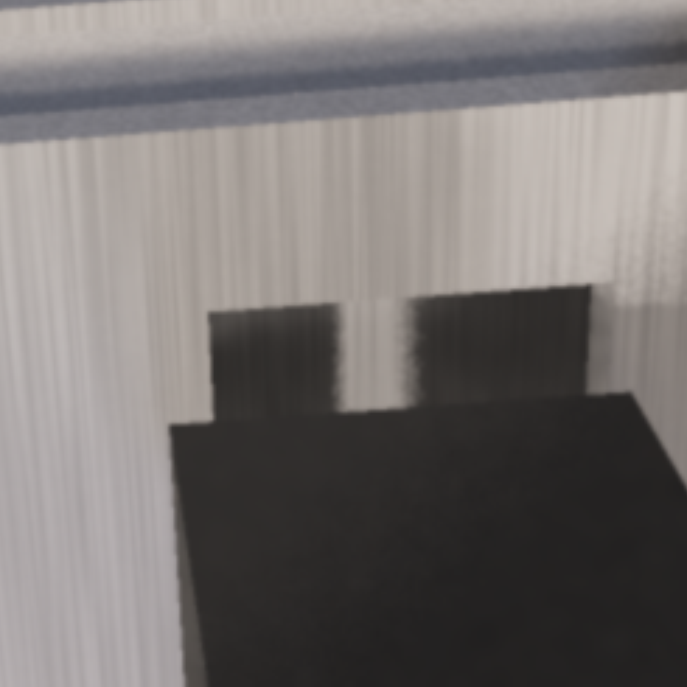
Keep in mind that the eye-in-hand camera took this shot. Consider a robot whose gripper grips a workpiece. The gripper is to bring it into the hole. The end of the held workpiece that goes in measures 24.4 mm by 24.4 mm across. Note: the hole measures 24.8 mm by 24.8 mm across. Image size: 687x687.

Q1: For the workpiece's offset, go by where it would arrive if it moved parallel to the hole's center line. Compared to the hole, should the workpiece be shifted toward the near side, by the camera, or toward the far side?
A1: Toward the far side, 4 mm.

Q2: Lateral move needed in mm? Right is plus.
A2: 3 mm

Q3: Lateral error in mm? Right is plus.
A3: -3 mm
